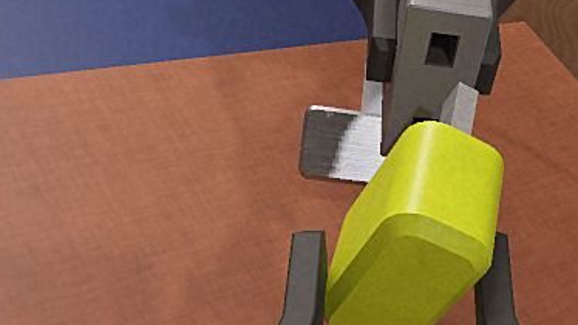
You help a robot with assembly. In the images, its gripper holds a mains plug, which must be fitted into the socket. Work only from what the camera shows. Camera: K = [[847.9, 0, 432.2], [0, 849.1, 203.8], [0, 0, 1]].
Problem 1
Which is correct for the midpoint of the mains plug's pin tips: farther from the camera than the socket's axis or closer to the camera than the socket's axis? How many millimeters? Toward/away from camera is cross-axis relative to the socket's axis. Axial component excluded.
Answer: 0.2 mm closer

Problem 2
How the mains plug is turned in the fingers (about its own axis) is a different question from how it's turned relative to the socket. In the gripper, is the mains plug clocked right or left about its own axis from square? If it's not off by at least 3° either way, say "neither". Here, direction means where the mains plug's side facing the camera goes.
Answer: right

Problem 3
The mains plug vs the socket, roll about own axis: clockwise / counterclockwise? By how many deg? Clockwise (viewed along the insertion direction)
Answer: 17° clockwise

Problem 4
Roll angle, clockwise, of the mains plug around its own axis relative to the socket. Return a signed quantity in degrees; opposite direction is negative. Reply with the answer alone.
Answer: 17

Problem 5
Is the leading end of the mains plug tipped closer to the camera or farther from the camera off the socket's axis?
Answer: farther

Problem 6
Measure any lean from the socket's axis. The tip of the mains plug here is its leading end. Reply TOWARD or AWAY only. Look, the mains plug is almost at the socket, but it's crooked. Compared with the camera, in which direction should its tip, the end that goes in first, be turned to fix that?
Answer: TOWARD

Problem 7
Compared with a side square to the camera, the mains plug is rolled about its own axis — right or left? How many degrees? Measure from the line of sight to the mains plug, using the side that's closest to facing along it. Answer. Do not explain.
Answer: 18° right

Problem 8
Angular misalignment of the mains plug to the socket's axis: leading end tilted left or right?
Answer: right

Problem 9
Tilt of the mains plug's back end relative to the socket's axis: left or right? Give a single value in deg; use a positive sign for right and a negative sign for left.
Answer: -9

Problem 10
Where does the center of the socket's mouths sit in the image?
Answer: (432, 93)

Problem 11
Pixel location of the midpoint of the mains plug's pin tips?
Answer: (434, 132)

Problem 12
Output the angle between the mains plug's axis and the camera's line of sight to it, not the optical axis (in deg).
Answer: 43

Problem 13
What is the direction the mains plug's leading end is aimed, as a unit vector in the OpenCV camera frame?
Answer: [0.15, -0.72, 0.67]

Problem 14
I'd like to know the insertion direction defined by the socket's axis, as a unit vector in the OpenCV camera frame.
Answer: [-0.01, -0.75, 0.66]

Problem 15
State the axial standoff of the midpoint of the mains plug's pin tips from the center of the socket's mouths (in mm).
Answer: 11.7

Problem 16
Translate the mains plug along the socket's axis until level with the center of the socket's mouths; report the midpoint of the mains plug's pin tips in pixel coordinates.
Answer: (433, 92)
